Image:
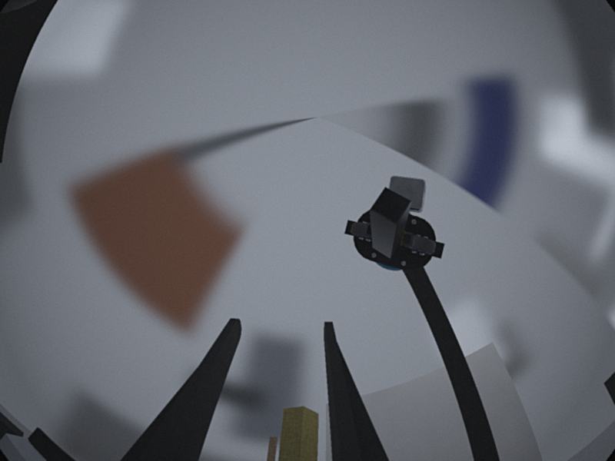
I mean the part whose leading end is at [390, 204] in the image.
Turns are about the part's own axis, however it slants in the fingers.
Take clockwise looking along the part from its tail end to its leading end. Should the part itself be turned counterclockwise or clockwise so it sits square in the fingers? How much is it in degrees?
clockwise, 17°

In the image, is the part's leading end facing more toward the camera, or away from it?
toward

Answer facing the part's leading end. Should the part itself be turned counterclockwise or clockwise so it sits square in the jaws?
counterclockwise

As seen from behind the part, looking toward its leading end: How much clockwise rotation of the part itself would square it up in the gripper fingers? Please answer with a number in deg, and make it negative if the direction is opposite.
17

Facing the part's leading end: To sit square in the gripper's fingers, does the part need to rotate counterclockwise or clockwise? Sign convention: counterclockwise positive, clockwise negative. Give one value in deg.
17
